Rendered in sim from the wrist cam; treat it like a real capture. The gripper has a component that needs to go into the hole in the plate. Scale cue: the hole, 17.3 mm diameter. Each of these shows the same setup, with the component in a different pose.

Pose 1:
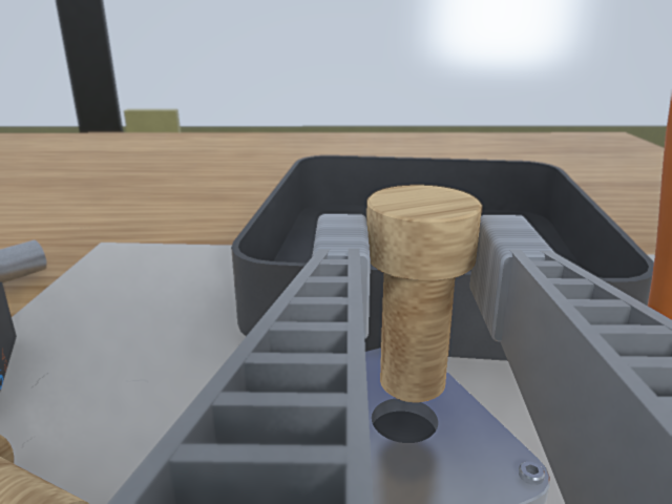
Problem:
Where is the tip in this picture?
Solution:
(412, 383)
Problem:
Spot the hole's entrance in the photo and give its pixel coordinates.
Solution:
(404, 419)
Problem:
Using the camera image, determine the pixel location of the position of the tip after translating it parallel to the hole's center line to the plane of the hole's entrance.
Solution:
(409, 422)

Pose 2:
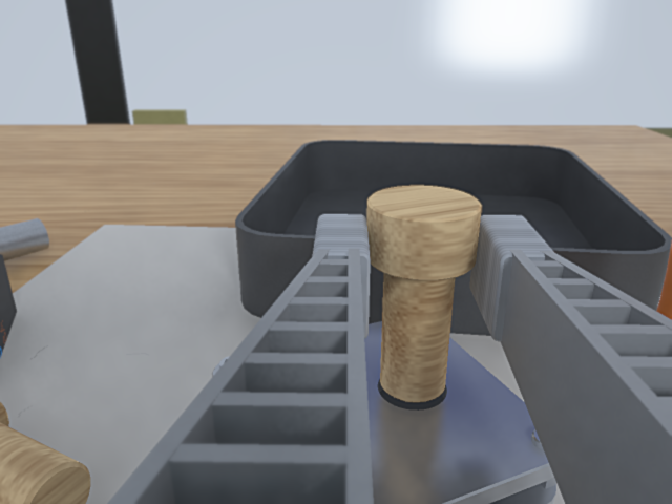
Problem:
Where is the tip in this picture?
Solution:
(412, 383)
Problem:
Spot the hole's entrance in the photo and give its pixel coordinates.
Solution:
(412, 387)
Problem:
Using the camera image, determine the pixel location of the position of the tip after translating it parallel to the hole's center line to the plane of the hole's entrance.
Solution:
(412, 387)

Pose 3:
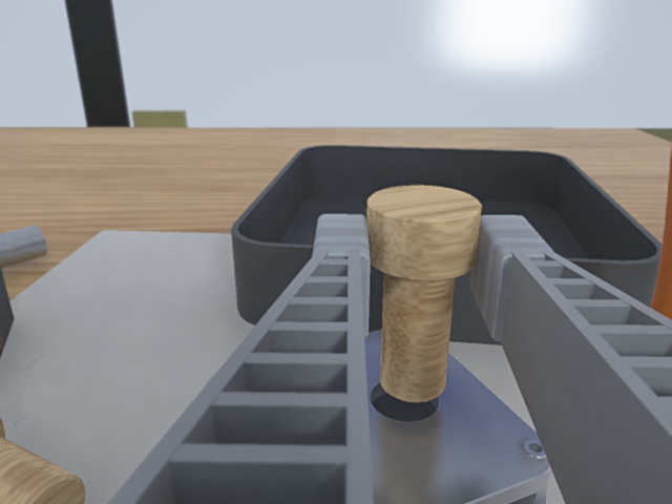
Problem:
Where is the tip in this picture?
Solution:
(412, 383)
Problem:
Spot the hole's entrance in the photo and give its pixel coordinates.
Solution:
(404, 398)
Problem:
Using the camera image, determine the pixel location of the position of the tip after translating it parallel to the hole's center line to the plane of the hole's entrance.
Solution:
(411, 398)

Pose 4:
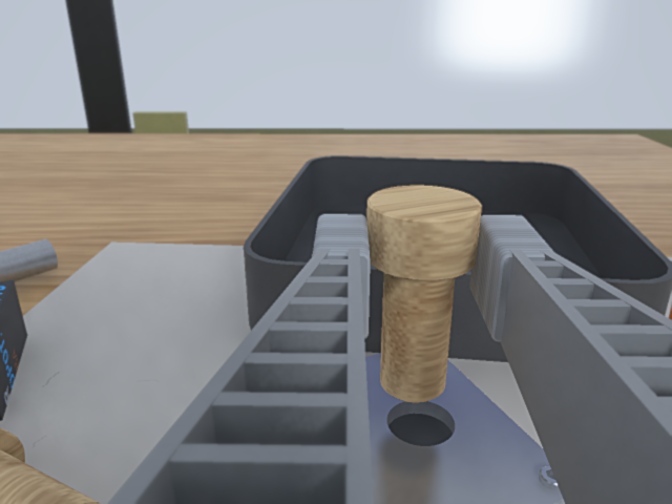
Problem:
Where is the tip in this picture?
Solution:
(412, 383)
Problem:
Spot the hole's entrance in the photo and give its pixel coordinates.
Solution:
(420, 421)
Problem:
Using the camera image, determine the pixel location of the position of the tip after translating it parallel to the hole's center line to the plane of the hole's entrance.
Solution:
(410, 418)

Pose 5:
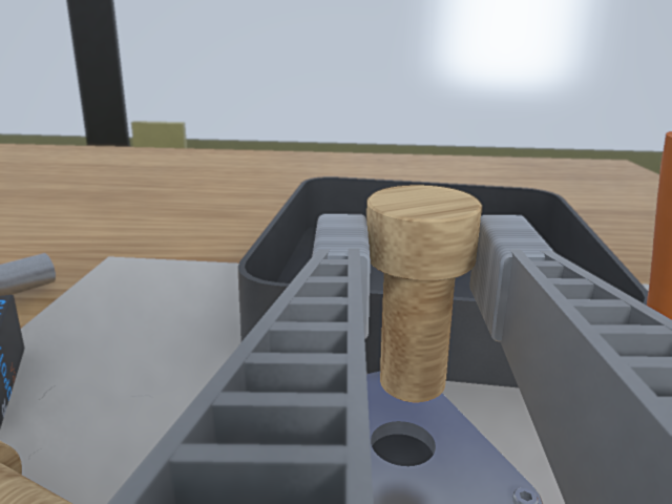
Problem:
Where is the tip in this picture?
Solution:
(412, 383)
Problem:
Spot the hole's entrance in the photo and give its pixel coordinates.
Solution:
(402, 442)
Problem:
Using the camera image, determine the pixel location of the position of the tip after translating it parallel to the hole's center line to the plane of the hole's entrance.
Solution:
(406, 448)
